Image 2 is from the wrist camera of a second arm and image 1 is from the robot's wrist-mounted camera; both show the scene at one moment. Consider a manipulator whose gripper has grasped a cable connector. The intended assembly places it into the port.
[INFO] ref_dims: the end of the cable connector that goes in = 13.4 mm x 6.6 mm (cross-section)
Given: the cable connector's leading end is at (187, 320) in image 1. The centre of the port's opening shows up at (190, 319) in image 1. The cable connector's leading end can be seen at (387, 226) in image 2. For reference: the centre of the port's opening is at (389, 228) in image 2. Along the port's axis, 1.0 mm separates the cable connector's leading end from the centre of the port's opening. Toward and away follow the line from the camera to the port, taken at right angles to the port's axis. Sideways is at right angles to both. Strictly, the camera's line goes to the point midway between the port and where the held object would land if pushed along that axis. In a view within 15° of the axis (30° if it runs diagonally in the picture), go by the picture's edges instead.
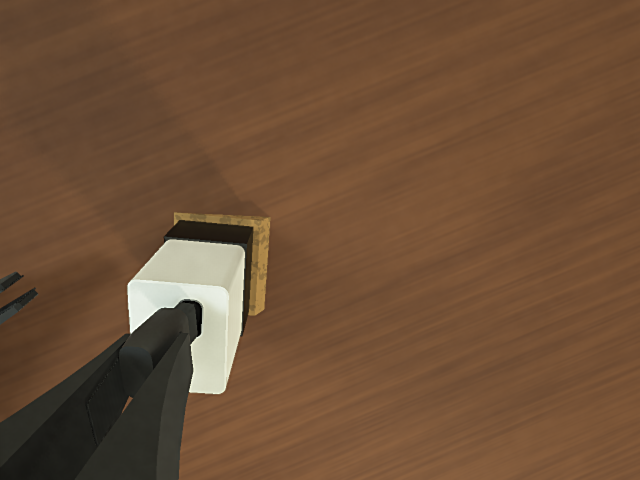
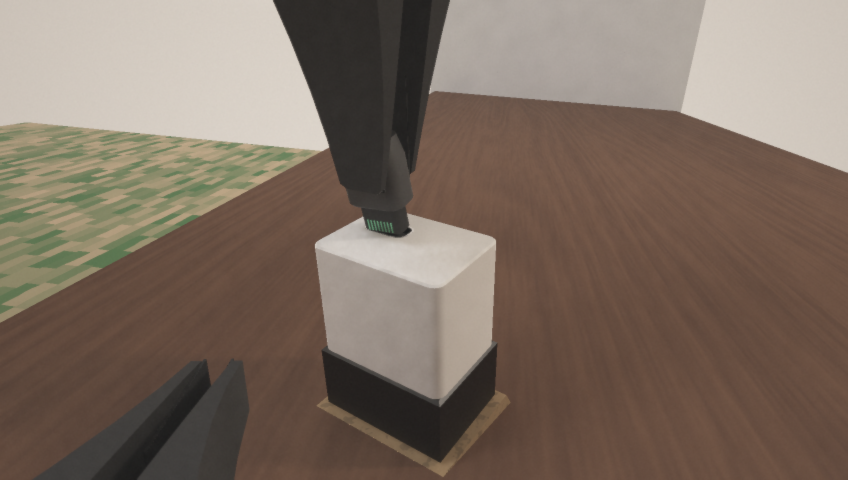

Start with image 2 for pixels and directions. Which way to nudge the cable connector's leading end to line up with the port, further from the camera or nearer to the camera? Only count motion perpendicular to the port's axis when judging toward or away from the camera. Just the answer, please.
further
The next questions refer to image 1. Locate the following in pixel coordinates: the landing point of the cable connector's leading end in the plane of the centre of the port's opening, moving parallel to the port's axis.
(188, 319)
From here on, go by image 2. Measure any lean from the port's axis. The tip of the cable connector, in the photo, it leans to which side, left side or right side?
right
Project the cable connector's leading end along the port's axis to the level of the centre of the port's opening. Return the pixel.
(387, 229)
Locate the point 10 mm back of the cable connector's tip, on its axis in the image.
(380, 197)
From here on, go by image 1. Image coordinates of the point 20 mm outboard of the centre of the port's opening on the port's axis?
(171, 356)
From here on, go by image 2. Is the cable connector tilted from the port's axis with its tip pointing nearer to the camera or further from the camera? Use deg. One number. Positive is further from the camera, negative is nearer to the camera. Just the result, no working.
6
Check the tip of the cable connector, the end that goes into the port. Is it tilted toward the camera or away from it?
Away from it
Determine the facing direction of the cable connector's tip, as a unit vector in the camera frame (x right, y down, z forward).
[0.15, 0.82, 0.54]
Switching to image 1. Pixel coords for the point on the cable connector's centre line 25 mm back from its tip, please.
(146, 364)
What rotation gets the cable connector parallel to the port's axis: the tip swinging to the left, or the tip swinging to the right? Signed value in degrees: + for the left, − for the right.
10
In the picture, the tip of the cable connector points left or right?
right
